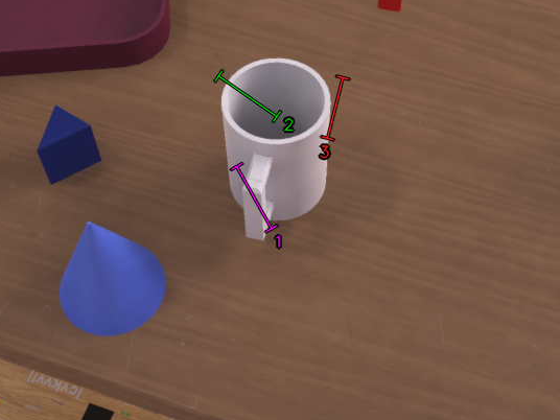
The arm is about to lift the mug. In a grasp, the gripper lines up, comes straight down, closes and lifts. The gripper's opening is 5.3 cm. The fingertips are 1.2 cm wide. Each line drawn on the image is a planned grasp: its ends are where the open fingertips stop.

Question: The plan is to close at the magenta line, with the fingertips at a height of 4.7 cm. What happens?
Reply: A finger hits the mug on the way in.
